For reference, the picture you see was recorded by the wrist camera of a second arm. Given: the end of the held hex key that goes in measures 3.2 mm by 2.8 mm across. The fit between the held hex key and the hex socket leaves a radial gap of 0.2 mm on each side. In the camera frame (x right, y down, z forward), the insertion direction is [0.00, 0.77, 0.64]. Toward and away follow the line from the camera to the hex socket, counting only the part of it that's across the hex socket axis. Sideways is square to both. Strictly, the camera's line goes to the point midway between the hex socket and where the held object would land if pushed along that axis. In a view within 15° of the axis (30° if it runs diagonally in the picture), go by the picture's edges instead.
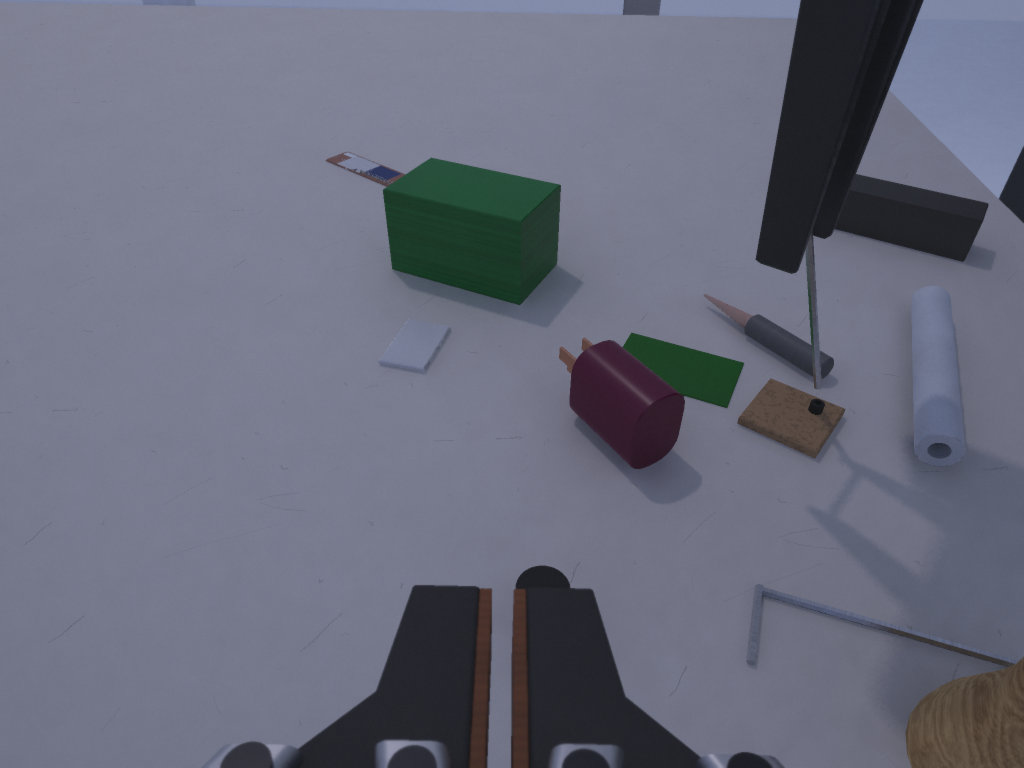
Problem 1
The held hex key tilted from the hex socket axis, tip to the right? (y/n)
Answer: Yes
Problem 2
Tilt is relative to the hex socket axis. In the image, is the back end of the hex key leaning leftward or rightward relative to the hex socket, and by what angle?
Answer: Leftward, 17°
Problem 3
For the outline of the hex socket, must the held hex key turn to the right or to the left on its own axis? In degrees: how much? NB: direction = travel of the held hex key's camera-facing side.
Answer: Hard to tell from this view: somewhere between 44° left and 10° right. I'd look again from closer, or from another side.
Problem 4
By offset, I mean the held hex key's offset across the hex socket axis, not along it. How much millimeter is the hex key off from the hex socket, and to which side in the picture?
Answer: 2.1 mm to the left
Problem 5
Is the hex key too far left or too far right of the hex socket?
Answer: left
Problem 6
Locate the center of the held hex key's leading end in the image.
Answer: [818, 387]
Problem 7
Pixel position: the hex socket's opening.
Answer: [818, 402]
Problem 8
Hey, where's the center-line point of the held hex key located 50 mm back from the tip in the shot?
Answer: [811, 288]
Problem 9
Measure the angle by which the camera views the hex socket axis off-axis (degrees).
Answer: 53°
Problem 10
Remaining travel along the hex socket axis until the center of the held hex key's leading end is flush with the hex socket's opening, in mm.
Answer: 7.3 mm
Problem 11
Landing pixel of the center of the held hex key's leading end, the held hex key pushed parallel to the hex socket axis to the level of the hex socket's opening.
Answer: [813, 400]
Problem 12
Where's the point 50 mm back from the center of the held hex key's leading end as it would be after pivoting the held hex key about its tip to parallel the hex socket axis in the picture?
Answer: [853, 291]
